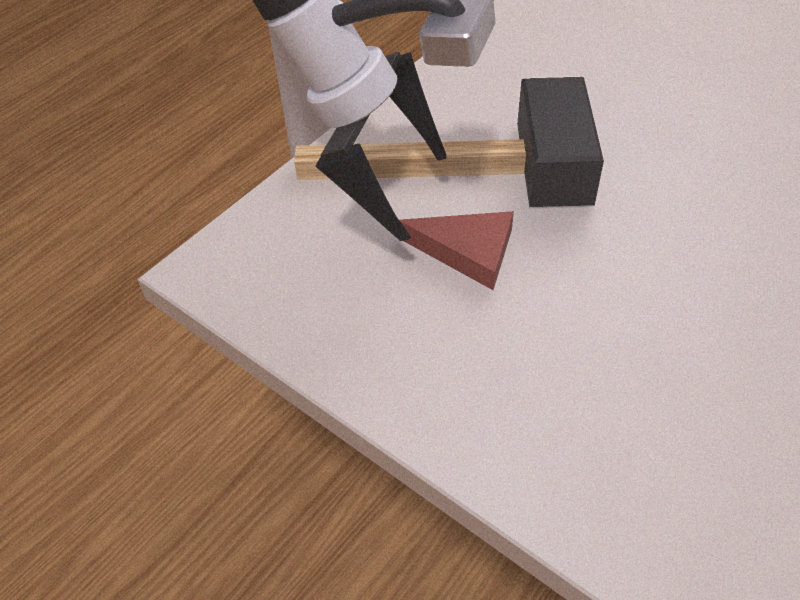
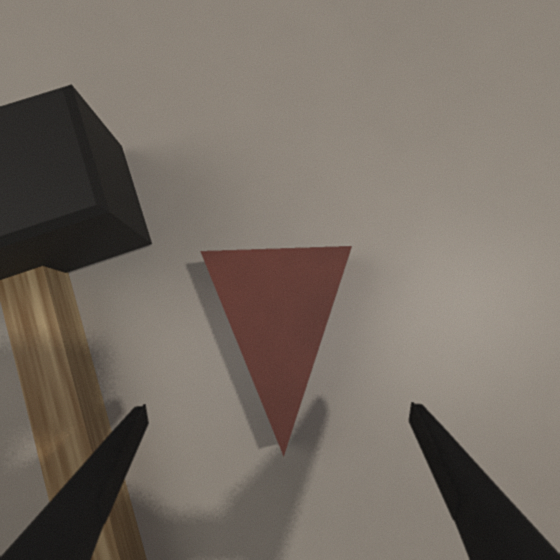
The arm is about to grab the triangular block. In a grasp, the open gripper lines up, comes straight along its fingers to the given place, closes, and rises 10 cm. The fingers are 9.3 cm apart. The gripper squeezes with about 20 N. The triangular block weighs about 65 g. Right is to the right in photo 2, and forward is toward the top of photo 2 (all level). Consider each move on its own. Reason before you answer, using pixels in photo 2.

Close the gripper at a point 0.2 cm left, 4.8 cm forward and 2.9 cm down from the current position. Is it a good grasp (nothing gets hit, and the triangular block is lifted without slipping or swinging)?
Open fingertips: [169, 289] and [377, 288]
Their height above the table: 2.4 cm
Way in: clear.
The fingers overlap it by 0.1 cm from their tips.
They meet a corner or a slope.
That's too steep for friction to hold.
Answer: No.

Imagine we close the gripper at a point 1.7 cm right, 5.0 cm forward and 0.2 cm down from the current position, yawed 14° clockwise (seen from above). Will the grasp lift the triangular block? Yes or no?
Open fingertips: [206, 245] and [445, 303]
Their height above the table: 5.1 cm
Way in: clear.
Between the pads: nothing. They close 3.0 cm short of it.
Answer: No
